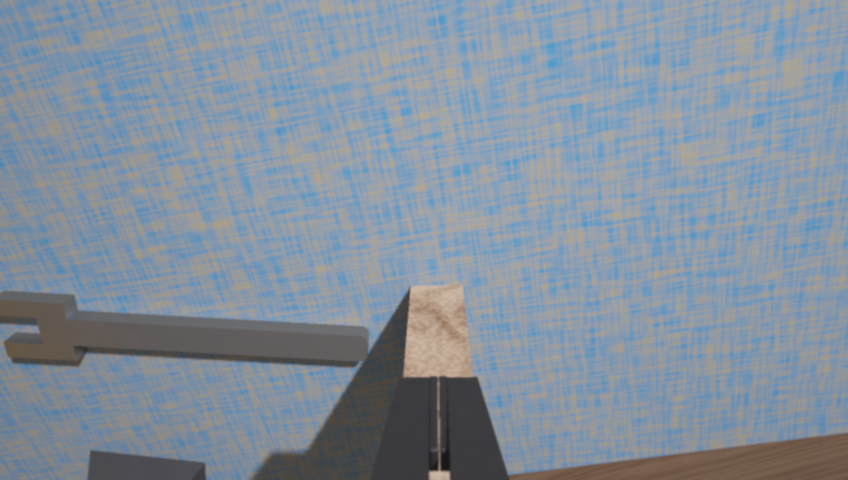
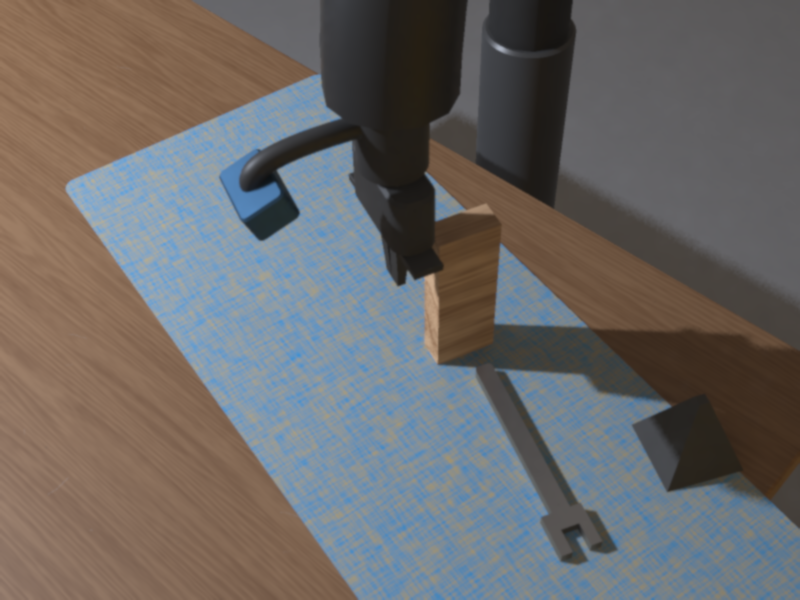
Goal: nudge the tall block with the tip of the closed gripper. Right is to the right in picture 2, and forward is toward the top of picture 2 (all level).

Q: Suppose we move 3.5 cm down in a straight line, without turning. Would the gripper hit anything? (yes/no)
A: no
